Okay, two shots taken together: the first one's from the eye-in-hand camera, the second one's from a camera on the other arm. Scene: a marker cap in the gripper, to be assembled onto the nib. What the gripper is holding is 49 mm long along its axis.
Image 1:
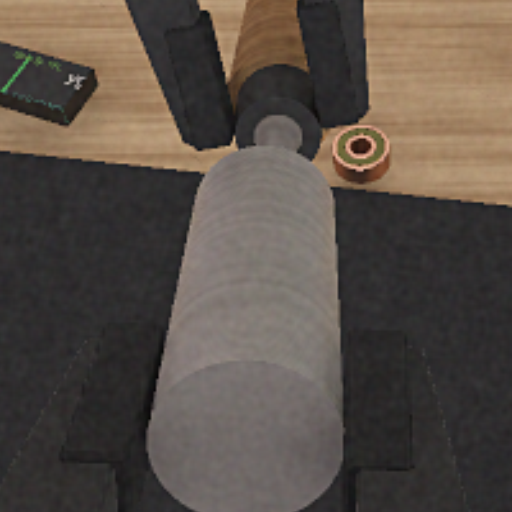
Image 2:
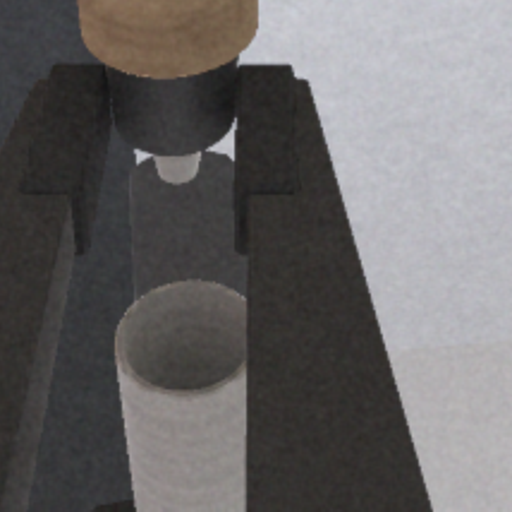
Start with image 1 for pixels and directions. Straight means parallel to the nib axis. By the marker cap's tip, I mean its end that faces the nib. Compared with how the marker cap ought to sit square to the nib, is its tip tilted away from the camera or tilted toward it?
Away from the camera
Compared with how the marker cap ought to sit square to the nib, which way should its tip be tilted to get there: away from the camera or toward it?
Toward it
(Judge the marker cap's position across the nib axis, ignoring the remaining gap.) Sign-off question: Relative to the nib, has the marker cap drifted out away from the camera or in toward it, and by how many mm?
In toward the camera, 4 mm
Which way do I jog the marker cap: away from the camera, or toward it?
away
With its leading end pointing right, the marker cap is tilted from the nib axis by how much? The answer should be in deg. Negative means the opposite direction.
-1
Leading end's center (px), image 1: (265, 208)
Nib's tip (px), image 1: (275, 159)
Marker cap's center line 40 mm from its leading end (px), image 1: (250, 388)
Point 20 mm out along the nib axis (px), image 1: (268, 224)
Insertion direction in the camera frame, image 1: [-0.03, -0.42, 0.90]
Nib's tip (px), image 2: (177, 169)
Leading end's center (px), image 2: (188, 335)
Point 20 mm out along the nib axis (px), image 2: (184, 293)
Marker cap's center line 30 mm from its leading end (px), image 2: (202, 493)
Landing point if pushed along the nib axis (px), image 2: (180, 193)
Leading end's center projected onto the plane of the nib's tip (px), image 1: (273, 135)
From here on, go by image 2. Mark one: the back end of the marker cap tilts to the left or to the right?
right
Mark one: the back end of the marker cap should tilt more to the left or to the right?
left
